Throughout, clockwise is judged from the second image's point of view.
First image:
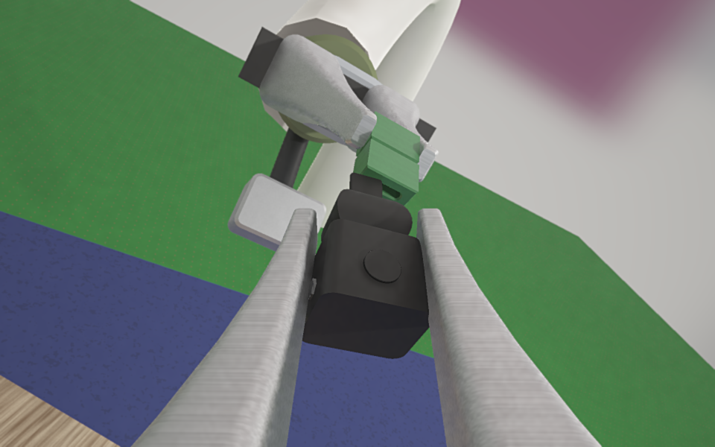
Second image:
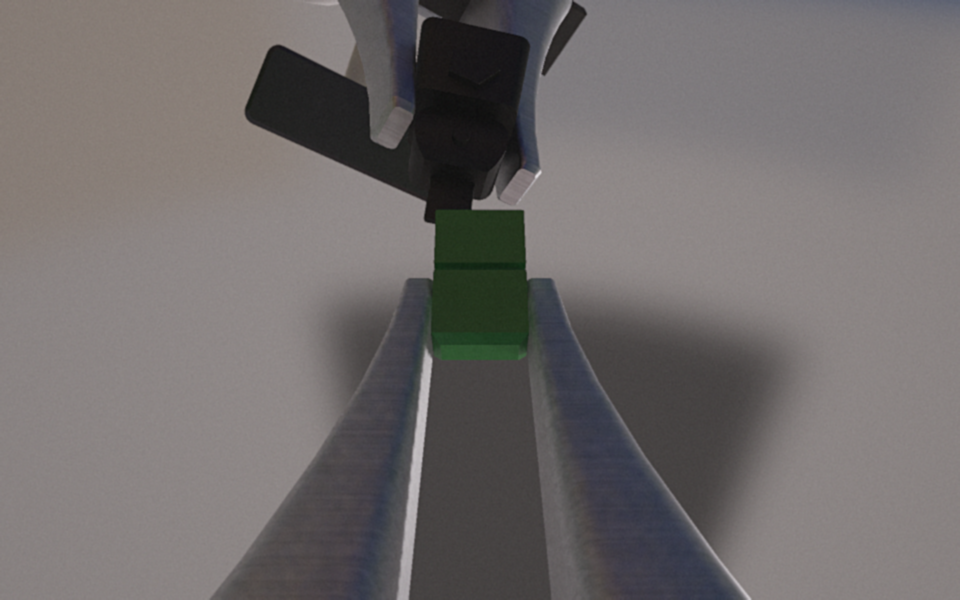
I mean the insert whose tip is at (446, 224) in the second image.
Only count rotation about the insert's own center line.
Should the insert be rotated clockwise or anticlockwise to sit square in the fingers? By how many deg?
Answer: 20° clockwise

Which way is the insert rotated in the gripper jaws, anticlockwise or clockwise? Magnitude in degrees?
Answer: 20° anticlockwise
